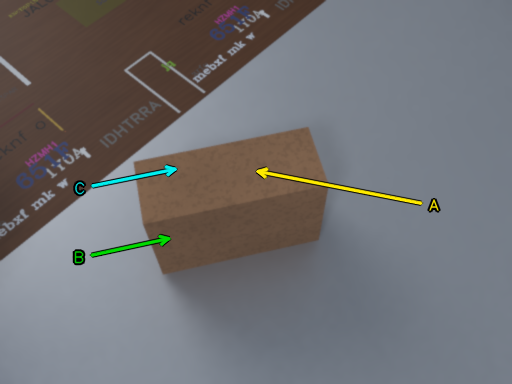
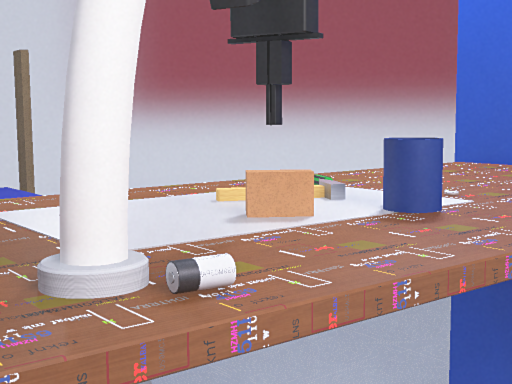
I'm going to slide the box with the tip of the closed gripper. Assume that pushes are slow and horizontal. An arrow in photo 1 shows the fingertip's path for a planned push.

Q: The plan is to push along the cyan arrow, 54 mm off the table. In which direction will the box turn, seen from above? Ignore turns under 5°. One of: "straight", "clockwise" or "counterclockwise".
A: clockwise

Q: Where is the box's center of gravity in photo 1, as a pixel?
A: [232, 203]
